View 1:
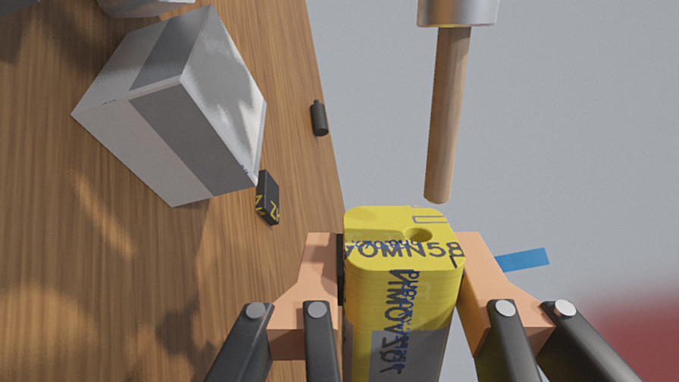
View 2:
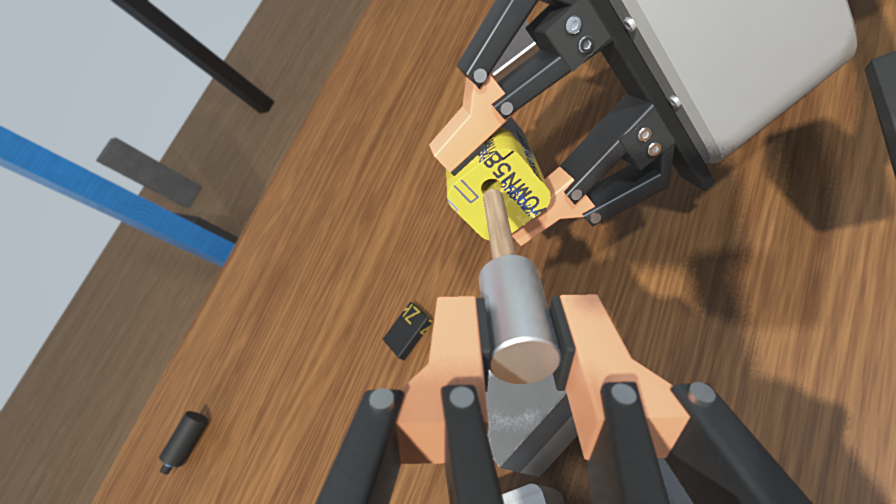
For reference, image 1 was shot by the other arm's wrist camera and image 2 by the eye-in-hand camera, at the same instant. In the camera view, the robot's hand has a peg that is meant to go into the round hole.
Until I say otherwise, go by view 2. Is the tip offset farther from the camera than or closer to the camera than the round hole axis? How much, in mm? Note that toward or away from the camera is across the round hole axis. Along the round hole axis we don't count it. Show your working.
View 2: tip at [492, 196], round hole at [491, 188]
View 1: tip at [436, 199], round hole at [417, 233]
Let g be the gap along the axis, d the offset away from view 2's camera, and s the offset to the right in view 2
s ≈ -0.2 mm
In view 2 it looks 2.7 mm out along the axis: 0.48 g + 0.88 d = 2.7
In view 1 it looks 9.9 mm out along the axis: 0.84 g + 0.1 d - 0.54 s = 9.9
Solving: g = 12.1 mm, d = -3.5 mm
So: 3.5 mm closer

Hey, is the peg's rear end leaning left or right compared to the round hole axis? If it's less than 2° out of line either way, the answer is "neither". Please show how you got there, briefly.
Tip at [492, 196]
50 mm back along its center line: [511, 295]
If it were straight, that would be at [513, 288]
The difference has a component of 2.7 px left
At about 3.82 px/mm, that's 2.7 / 3.82 = 0.7 mm
Its rear end leans asin(0.7 / 50) = 1° that way, so its tip points right
So: neither

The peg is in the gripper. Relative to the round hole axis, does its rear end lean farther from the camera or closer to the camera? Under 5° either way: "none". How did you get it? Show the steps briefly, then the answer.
If it were straight, the peg would be seen about 30° from end-on
It's seen about 32° from end-on
Its rear end leans 32 - 30 = 2° farther from the camera, so its tip points closer to the camera
So: none
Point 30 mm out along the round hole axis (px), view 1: [430, 135]
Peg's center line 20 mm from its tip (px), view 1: [443, 127]
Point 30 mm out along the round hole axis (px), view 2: [501, 232]
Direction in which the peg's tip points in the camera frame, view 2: [-0.03, -0.62, 0.78]
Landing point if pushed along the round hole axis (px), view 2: [489, 180]
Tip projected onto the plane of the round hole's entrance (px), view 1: [430, 236]

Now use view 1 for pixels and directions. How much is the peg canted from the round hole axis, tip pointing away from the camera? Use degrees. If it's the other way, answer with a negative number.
-1
